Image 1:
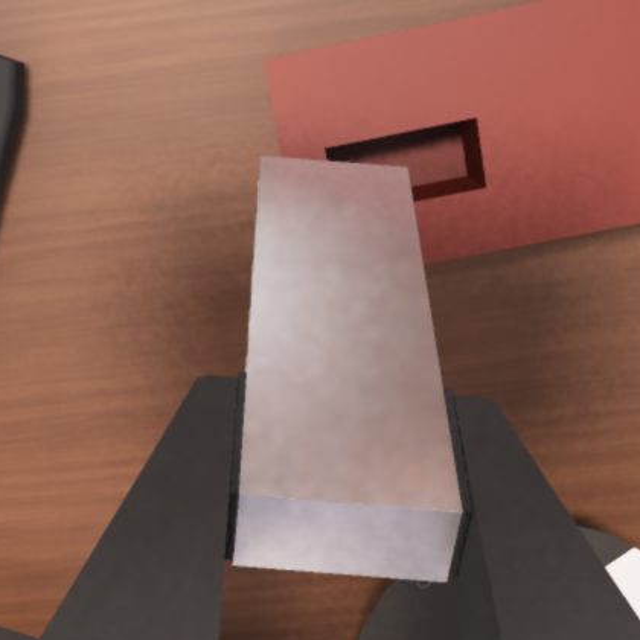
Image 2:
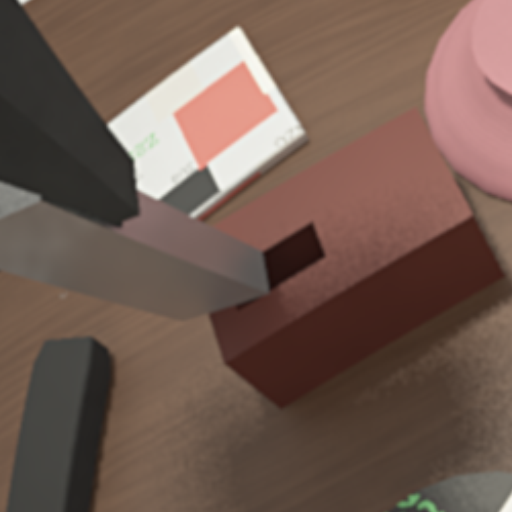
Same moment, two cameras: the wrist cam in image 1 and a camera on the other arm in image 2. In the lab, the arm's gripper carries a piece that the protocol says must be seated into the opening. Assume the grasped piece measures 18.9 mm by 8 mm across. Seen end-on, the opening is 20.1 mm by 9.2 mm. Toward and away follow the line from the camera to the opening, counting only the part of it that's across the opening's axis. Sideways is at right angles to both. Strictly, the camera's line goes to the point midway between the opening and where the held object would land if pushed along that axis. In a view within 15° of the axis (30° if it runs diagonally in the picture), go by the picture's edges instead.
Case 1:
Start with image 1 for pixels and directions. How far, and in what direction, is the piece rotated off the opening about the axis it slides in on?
16 degrees clockwise
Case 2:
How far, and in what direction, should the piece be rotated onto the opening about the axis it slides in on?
16 degrees counterclockwise
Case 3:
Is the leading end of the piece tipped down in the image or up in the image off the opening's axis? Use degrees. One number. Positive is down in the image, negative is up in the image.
-19
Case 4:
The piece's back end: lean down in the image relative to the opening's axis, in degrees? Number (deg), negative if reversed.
19
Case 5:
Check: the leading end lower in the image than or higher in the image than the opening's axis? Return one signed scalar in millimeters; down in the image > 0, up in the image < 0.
2.6
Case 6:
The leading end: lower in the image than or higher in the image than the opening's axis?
Lower
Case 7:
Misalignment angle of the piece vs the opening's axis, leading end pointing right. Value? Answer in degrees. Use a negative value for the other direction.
1
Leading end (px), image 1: (330,190)
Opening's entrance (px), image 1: (405,168)
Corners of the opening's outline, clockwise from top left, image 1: (324,148), (476,117), (486,187), (336,217)
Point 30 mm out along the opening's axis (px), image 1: (432,190)
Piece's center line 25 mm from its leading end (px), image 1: (334,283)
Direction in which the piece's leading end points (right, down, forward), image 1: [0.06, -0.60, 0.80]
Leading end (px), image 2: (221,286)
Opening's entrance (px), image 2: (274,265)
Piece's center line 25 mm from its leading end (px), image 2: (155,261)
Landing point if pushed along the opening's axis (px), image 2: (230,295)
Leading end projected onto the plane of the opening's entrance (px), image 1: (329,187)
